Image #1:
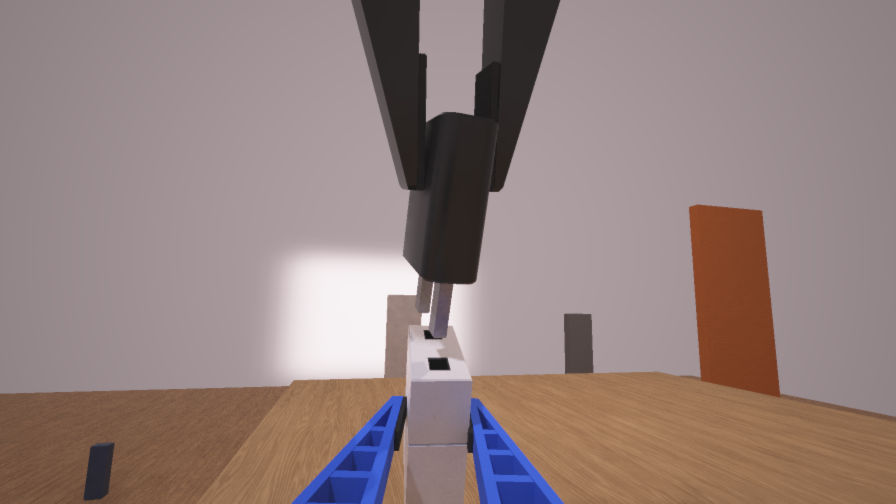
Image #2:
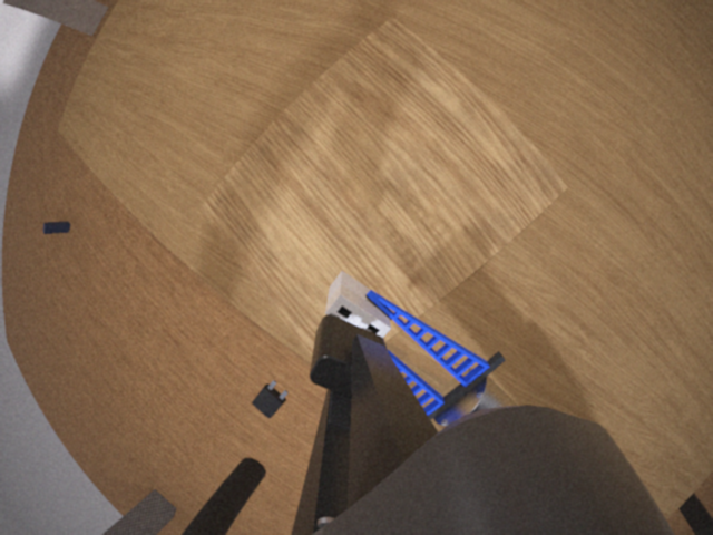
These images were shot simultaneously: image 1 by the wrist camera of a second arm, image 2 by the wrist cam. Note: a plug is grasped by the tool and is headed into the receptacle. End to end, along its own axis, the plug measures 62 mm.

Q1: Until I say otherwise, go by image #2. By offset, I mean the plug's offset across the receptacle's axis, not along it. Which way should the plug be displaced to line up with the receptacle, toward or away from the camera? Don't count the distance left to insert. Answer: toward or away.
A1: away
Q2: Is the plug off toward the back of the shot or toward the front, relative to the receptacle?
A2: Toward the front
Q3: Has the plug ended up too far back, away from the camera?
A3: No
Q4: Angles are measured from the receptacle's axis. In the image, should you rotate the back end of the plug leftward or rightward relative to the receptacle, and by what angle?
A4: Leftward, 2°
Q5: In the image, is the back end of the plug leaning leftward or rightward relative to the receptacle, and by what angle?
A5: Rightward, 2°
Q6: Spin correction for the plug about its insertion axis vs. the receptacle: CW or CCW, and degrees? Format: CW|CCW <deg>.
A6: CW 9
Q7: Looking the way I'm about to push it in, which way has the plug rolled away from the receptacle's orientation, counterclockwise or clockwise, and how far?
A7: Counterclockwise, 9°.
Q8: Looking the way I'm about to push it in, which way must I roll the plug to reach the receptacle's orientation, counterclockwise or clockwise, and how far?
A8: Clockwise, 9°.
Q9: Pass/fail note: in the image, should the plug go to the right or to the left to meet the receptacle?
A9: To the right
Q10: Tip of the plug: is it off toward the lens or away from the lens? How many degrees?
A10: Away from the lens, 4°
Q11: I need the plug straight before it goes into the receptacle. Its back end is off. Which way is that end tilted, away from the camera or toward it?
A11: Toward the camera.
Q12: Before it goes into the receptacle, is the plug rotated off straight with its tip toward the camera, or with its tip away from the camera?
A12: It's rotated with its tip away from the camera.
